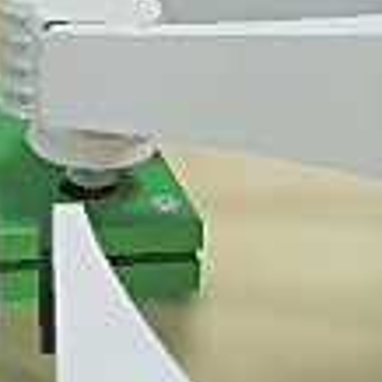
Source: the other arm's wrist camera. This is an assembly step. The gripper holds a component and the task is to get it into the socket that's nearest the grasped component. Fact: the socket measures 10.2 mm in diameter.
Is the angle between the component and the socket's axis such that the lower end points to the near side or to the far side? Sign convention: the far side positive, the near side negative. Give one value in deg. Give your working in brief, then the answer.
If it were straight, the component would be seen about 66° from end-on
It's seen about 61° from end-on
Its tail end leans 66 - 61 = 5° to the near side, so its lower end points to the far side
So: 5
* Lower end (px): (92, 175)
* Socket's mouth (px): (87, 188)
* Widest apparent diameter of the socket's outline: 57 px
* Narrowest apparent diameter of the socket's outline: 23 px
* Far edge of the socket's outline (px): (87, 176)
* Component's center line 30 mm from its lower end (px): (96, 18)
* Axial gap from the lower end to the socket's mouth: 2.3 mm
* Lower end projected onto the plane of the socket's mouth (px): (91, 187)
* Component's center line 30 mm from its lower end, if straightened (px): (96, 12)
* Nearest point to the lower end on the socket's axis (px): (87, 176)
